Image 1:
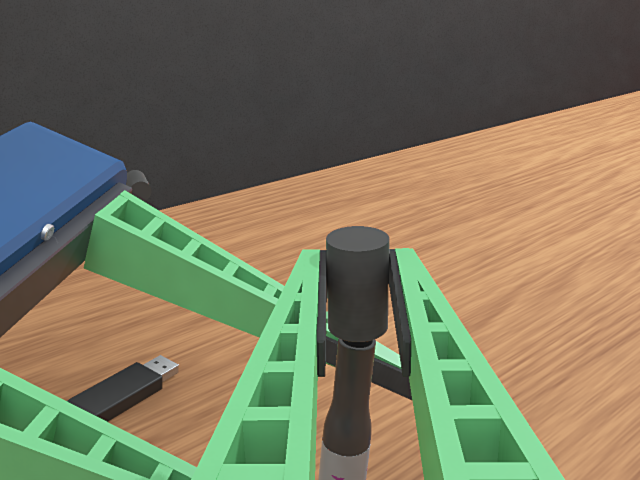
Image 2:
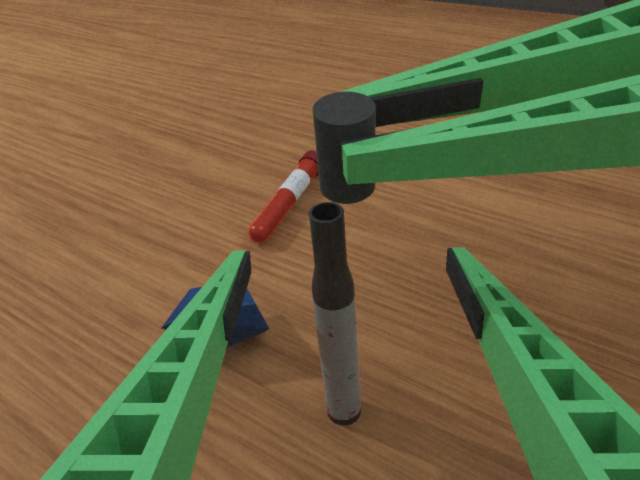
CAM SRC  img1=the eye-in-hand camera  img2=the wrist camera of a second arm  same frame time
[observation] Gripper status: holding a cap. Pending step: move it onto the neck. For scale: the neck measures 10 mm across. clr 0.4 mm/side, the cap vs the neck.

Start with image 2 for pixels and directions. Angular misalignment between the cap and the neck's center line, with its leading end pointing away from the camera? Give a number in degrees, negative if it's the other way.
5.5
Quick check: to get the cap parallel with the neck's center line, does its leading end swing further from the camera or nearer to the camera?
nearer
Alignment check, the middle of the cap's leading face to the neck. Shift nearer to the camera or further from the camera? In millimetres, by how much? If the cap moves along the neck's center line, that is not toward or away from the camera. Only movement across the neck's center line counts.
nearer, 0.5 mm
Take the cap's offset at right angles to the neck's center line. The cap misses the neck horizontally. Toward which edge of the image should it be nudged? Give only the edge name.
left
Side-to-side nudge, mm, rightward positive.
-6.4 mm
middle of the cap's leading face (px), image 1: x=357, y=327
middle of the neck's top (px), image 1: x=357, y=339
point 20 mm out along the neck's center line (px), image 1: x=364, y=272
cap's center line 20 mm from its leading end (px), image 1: x=357, y=255
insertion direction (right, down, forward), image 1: [-0.07, 0.91, 0.41]
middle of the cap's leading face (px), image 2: x=347, y=186
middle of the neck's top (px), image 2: x=326, y=211
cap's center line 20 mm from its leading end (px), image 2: x=344, y=123
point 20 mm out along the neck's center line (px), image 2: x=320, y=149
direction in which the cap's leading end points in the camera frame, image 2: [0.07, 0.71, 0.70]
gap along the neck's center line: 7.7 mm
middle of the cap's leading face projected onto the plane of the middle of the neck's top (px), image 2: x=348, y=209
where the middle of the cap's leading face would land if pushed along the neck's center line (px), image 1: x=355, y=352
